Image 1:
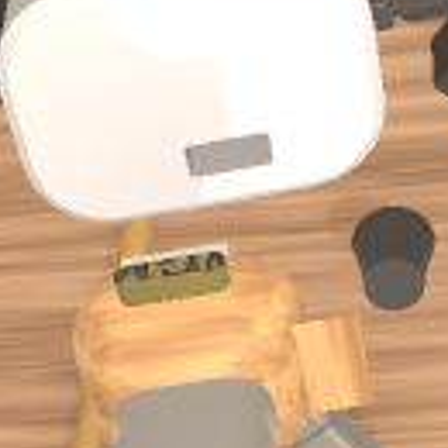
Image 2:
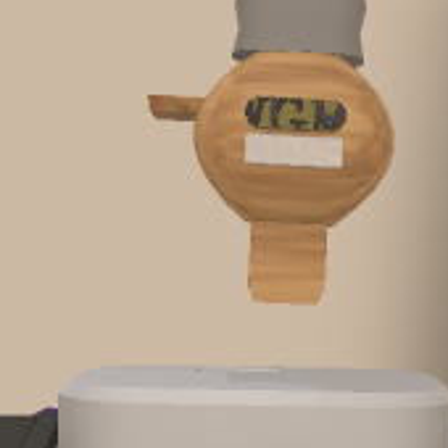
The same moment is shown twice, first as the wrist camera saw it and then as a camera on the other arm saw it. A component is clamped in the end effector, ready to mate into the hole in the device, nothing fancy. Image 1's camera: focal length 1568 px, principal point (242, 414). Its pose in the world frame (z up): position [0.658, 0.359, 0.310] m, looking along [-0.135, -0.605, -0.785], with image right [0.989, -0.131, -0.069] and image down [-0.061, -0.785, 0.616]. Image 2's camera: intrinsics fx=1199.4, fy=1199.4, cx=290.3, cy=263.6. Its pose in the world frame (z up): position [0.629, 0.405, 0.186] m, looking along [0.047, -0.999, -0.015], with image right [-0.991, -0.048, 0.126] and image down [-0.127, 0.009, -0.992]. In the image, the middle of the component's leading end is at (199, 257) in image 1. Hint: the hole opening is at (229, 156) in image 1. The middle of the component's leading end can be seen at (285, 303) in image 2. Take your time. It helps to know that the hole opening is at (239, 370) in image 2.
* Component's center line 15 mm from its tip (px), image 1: (197, 349)
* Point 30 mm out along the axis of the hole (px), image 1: (240, 330)
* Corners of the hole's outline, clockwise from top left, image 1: (184, 149), (267, 133), (273, 164), (191, 179)
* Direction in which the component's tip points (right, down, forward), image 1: [-0.01, -0.63, 0.78]
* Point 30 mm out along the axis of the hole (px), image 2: (245, 69)
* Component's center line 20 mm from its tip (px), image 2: (295, 114)
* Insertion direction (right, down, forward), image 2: [-0.02, 1.00, 0.00]
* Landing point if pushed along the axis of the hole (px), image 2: (284, 365)
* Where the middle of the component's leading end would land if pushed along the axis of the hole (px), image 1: (198, 223)
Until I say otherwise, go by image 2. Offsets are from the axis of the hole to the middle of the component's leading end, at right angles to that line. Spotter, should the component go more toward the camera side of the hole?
Yes
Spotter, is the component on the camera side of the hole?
No
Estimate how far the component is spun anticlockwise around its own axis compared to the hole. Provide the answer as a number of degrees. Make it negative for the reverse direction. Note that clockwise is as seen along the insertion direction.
0
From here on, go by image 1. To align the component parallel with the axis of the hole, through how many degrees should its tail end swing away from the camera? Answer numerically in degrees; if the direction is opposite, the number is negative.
-1
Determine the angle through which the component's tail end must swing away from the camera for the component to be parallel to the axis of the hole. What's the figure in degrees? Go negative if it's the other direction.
-1
